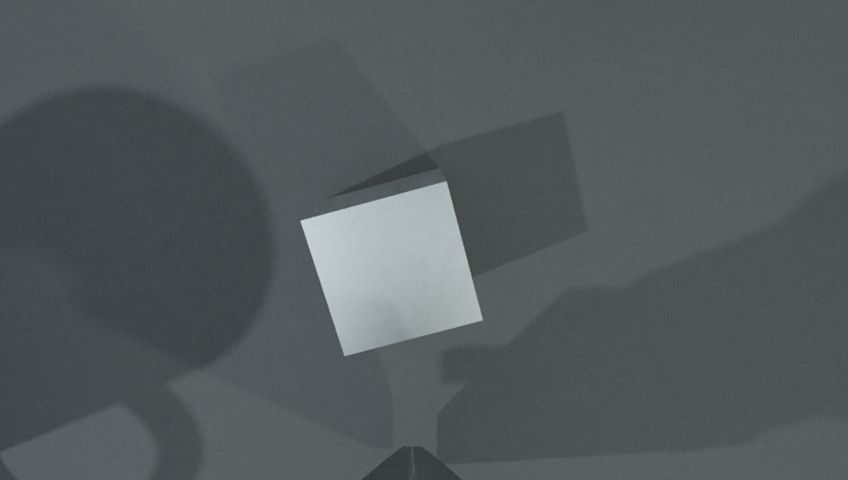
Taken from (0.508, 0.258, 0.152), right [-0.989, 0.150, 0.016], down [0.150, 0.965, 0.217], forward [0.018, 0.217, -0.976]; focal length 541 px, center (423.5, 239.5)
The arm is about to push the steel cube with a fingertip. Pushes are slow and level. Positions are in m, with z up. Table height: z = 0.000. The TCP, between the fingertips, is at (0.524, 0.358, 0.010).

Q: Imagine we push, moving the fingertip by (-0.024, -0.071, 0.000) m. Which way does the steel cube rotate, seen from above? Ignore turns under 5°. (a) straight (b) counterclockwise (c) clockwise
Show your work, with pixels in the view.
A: The push goes from (412, 470) to (458, 226).
In the view, it goes mostly up.
The center of mass is at (396, 253). Projected to the push's height, it's at (397, 247).
The push's line passes right of the center of mass.
Pushing up, right of the center of mass, turns it counterclockwise.
Answer: b
